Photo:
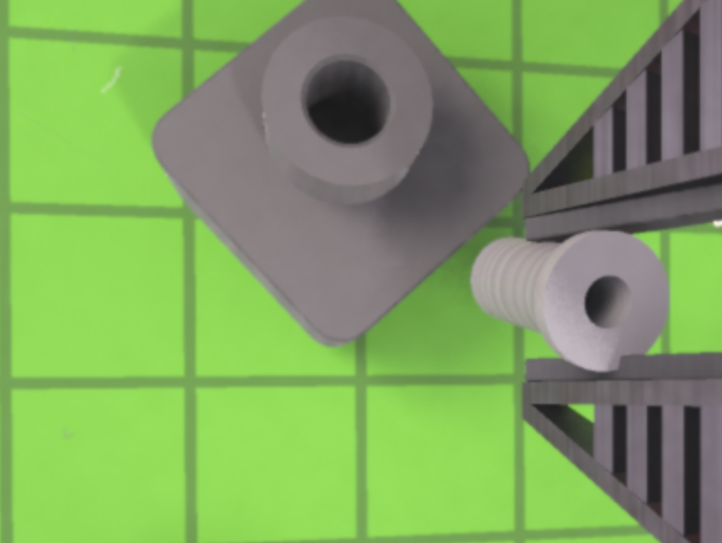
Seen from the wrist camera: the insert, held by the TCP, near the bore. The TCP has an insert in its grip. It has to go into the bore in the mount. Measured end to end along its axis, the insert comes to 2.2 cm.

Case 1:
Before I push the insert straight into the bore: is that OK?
No. Tilt the insert's rear end 8.7° to the left and 9.7° toward the top of the picture, pivoting on its bottom. Move the insert 0.0156 m to the left and 0.0200 m toward the top of the picture. Then guide it straight in.
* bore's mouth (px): (348, 101)
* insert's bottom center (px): (510, 279)
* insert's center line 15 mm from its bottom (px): (571, 293)
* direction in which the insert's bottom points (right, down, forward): [-0.37, -0.17, 0.91]
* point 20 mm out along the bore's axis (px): (361, 40)
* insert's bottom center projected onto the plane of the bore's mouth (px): (489, 288)
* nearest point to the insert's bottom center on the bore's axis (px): (355, 71)
